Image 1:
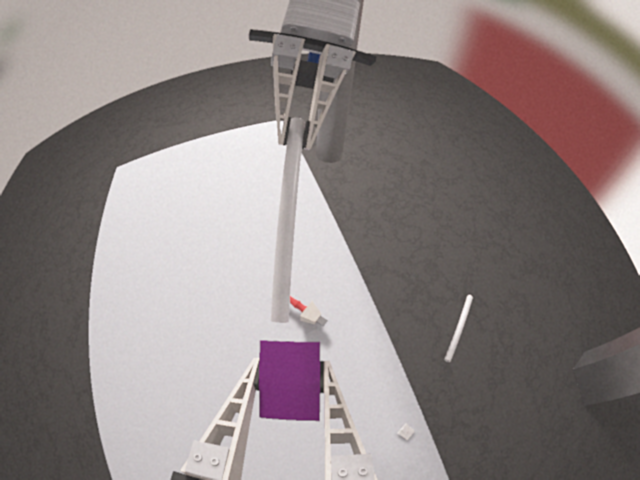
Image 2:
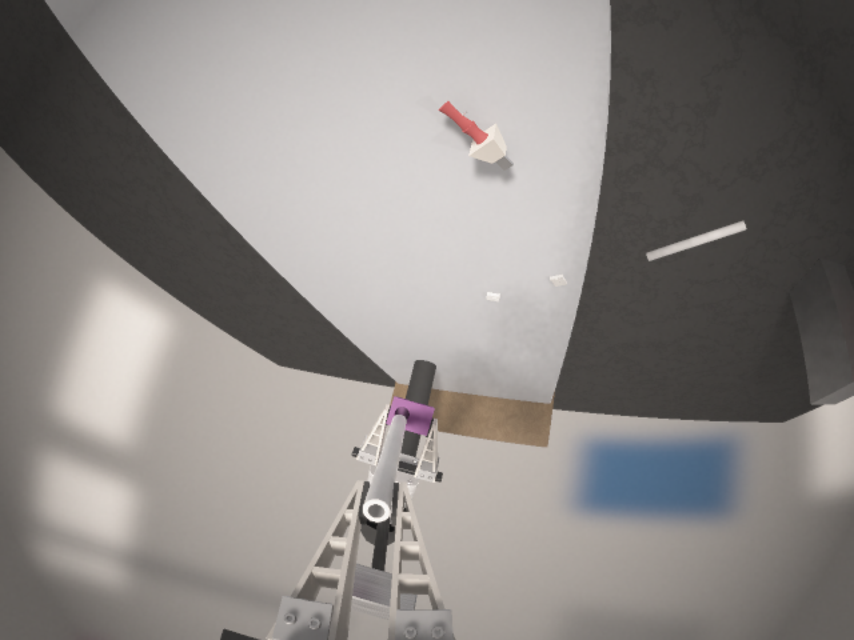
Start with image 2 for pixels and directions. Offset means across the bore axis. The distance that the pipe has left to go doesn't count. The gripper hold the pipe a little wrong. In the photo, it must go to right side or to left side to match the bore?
Right side
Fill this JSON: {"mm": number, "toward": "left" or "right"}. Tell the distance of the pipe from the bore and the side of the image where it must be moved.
{"mm": 1.4, "toward": "right"}
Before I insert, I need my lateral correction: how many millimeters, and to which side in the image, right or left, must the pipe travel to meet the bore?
1.4 mm, right
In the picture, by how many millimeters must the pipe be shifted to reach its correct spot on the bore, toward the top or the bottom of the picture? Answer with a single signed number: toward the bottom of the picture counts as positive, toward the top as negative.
-5.0 mm
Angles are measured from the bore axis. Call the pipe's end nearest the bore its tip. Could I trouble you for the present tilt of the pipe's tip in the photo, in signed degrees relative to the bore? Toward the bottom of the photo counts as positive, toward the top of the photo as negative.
-12°
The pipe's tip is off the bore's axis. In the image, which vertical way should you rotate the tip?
Down
